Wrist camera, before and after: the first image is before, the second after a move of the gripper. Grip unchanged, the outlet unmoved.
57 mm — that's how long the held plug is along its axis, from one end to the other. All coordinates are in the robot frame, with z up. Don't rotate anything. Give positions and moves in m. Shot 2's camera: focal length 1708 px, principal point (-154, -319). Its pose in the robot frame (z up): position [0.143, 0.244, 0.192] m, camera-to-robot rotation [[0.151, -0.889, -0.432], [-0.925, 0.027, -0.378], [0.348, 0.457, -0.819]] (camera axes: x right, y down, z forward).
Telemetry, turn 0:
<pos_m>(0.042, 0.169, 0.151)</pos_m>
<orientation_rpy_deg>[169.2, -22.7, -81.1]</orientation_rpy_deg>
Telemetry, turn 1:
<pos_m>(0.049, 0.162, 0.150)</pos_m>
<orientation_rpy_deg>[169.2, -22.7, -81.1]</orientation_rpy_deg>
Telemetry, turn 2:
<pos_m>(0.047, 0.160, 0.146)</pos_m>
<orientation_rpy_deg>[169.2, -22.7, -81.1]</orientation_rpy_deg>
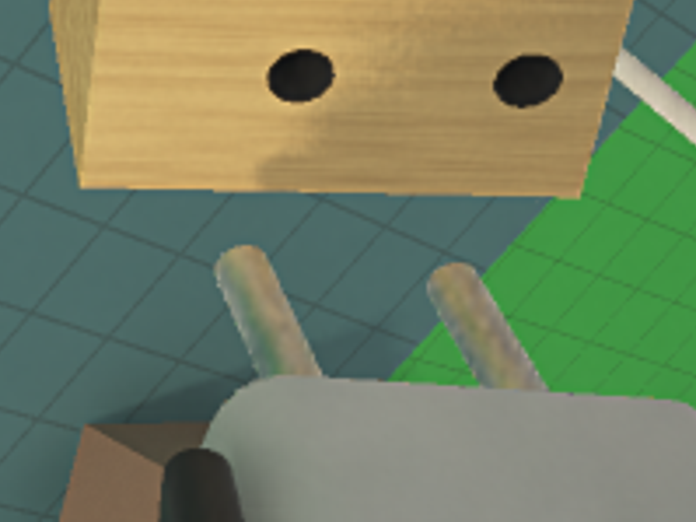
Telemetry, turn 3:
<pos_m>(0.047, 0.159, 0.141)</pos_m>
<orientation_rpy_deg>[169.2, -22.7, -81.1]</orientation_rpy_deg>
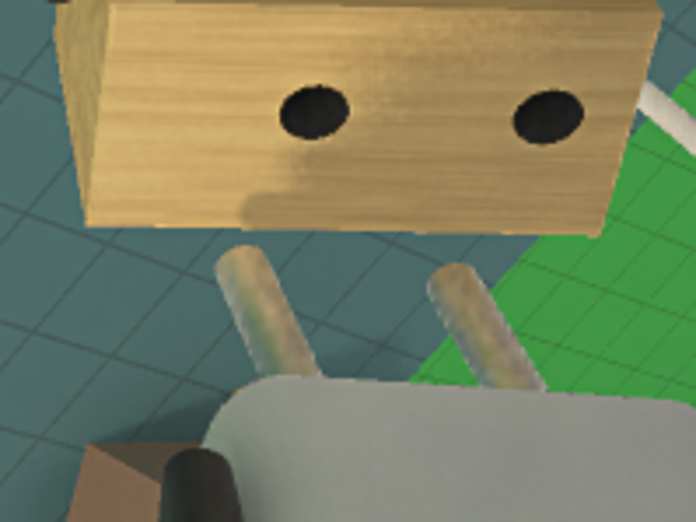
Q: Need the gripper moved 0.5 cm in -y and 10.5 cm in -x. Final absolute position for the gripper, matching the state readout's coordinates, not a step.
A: (-0.058, 0.154, 0.141)

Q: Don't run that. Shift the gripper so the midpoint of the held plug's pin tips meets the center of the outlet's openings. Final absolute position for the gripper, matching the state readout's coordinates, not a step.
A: (0.060, 0.153, 0.139)
